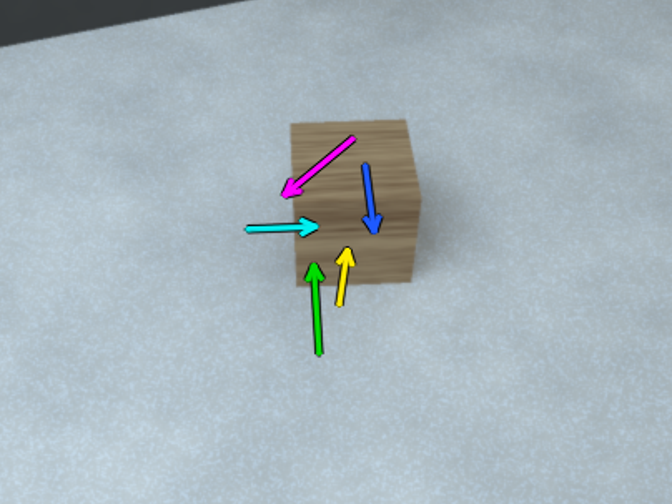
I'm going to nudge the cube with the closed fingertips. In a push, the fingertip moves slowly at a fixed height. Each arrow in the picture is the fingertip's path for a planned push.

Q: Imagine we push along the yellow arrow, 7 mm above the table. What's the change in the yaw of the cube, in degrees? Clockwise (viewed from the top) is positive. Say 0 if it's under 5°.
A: 0
